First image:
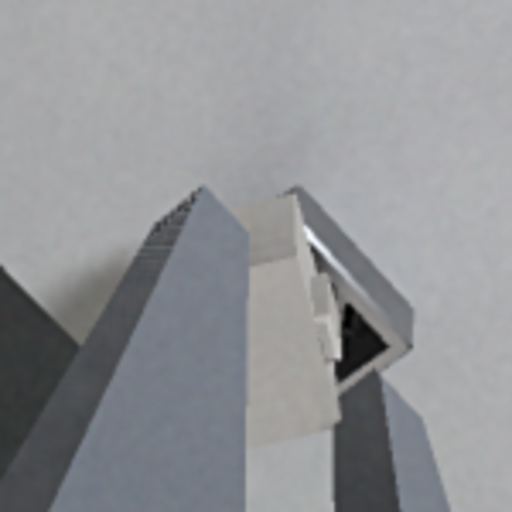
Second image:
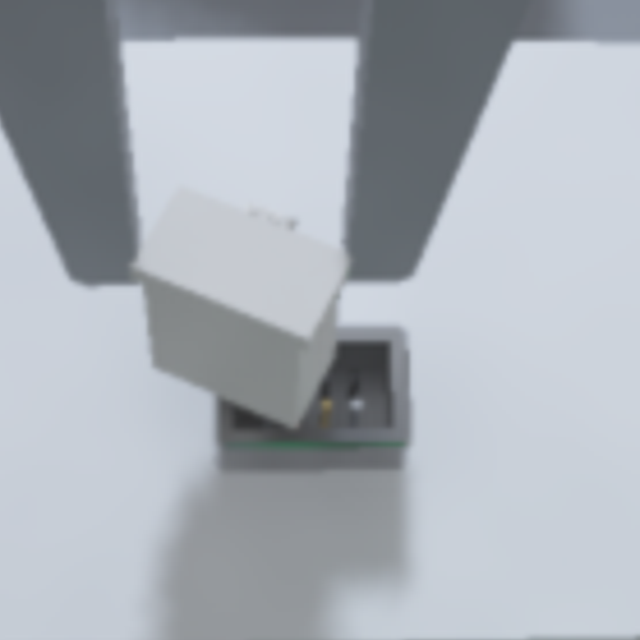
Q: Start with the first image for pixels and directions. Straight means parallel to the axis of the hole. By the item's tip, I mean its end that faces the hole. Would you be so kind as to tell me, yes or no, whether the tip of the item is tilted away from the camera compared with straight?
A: Yes
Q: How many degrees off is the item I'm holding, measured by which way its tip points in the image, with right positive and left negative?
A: -5°
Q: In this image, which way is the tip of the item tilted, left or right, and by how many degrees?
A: Left, 5 degrees
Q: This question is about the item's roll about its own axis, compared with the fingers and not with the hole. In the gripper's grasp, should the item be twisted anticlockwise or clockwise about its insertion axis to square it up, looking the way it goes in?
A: Anticlockwise
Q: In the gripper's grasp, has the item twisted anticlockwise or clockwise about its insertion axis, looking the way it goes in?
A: Clockwise
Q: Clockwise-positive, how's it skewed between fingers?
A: +26°
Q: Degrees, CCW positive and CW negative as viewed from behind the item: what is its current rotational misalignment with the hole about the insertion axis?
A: -26°
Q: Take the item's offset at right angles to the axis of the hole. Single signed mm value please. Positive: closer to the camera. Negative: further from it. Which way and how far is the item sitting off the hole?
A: 4.6
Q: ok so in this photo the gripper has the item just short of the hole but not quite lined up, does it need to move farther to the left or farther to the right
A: farther to the right
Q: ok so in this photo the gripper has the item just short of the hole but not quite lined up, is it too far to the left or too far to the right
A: too far to the left
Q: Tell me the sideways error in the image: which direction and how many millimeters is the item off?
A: Left, 3.7 mm
